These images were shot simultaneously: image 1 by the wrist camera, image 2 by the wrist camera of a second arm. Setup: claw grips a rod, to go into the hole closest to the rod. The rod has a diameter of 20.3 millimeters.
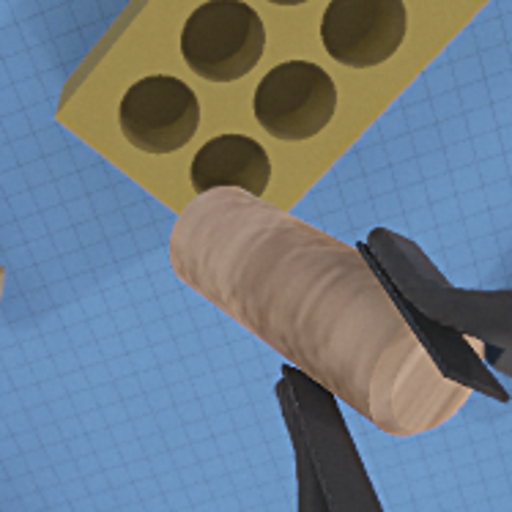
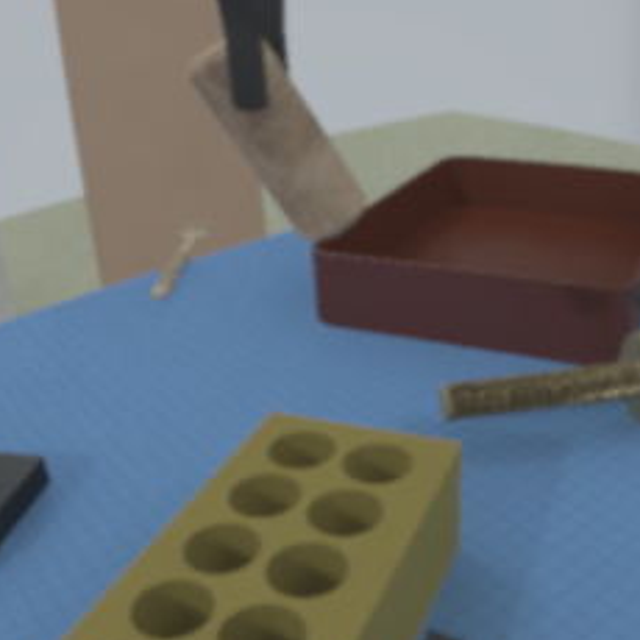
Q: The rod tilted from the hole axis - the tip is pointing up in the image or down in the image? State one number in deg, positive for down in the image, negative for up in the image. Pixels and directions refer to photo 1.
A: -1
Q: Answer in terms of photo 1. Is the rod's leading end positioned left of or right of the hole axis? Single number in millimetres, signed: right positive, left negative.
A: 6.1
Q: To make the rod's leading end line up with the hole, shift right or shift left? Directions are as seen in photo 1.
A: Left
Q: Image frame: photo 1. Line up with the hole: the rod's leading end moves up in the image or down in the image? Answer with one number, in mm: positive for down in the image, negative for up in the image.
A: -4.5
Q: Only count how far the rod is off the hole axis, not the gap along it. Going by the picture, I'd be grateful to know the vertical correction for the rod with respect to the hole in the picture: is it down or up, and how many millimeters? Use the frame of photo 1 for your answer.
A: Up, 4.5 mm
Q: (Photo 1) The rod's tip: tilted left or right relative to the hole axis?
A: Left
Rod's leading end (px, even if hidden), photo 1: (210, 234)
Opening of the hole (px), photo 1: (159, 114)
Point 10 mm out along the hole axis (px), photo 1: (161, 124)
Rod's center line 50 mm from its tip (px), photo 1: (411, 361)
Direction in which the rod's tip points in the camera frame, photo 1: [-0.43, -0.33, 0.84]
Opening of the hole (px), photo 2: (377, 463)
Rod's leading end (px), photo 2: (336, 221)
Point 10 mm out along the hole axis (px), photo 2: (376, 434)
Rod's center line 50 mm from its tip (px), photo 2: (228, 62)
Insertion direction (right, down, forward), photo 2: [0.08, 0.87, 0.48]
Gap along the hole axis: 73.8 mm
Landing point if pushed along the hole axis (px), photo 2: (353, 459)
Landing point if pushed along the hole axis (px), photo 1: (181, 131)
